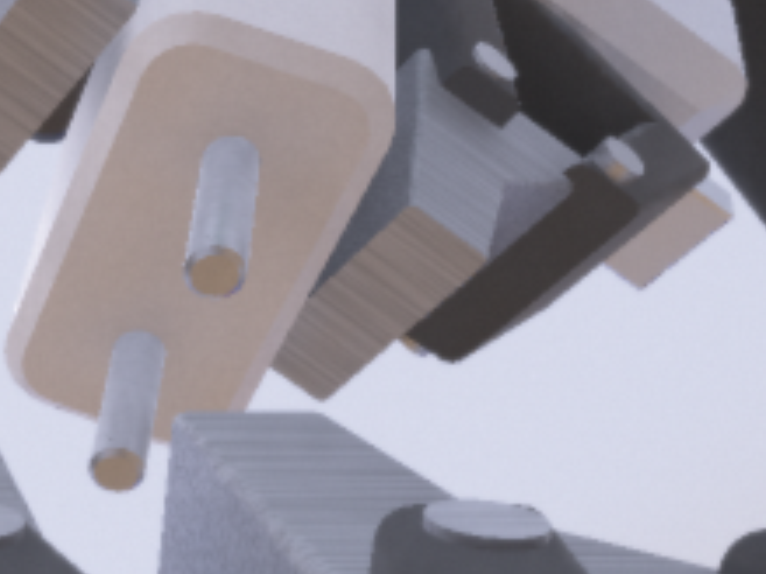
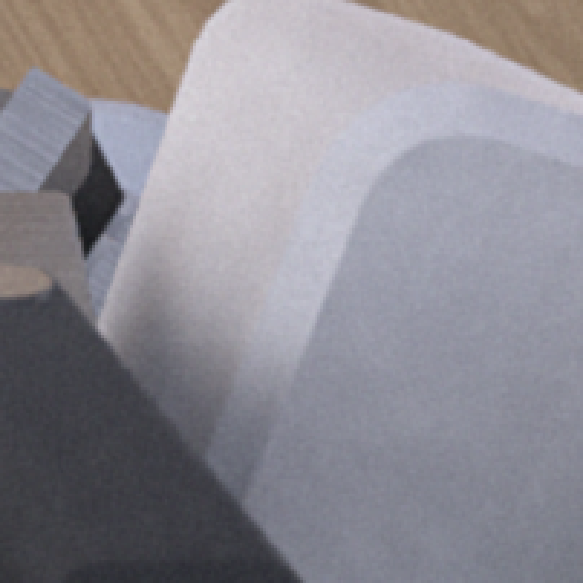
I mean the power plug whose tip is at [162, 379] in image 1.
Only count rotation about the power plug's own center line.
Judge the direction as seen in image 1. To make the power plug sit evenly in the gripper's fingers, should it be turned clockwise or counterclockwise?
Clockwise
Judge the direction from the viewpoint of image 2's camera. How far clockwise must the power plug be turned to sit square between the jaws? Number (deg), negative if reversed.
-17
